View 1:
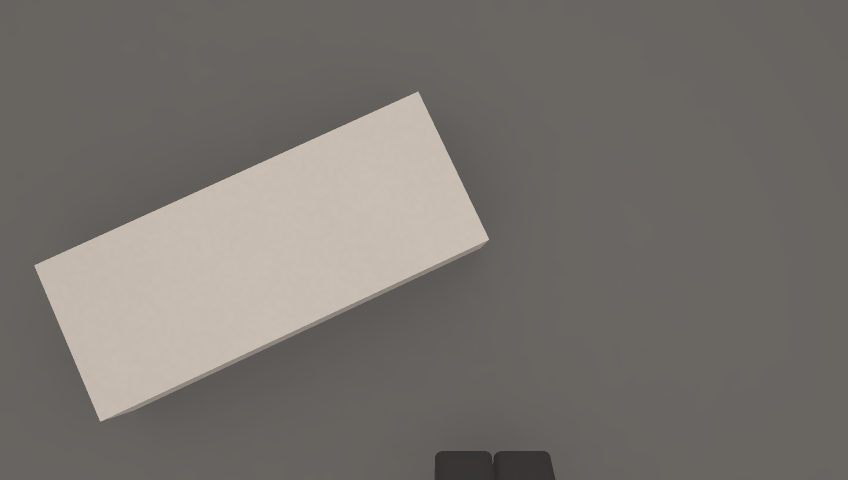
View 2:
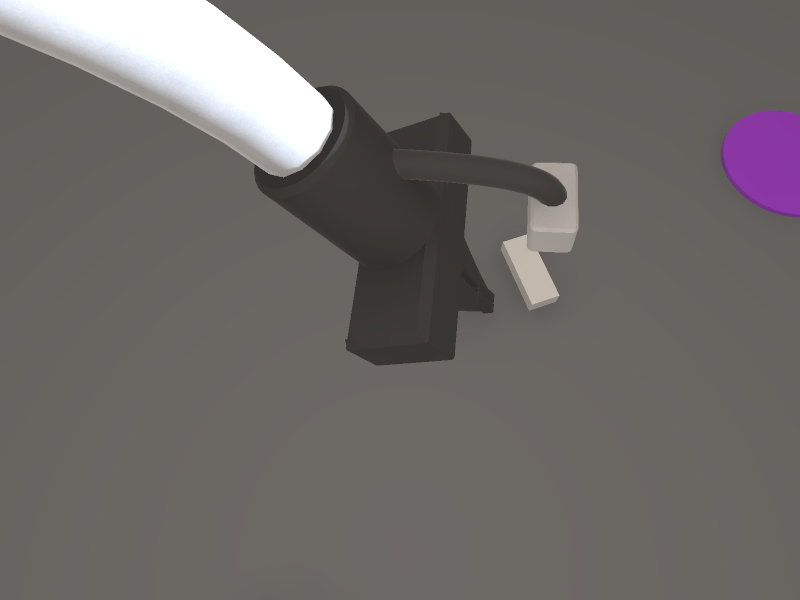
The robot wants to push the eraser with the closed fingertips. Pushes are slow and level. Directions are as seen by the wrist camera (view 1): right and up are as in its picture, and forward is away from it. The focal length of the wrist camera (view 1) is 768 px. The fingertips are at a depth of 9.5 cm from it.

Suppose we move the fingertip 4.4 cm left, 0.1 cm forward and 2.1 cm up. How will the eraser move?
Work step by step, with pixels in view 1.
The push goes from [491, 473] to [143, 301].
In view 1, it goes mostly left.
The center of mass is at [271, 256].
The push's line passes below the center of mass.
Pushing left, below the center of mass, turns it clockwise.
Answer: It slides, and turns clockwise by about 30° (seen from above).
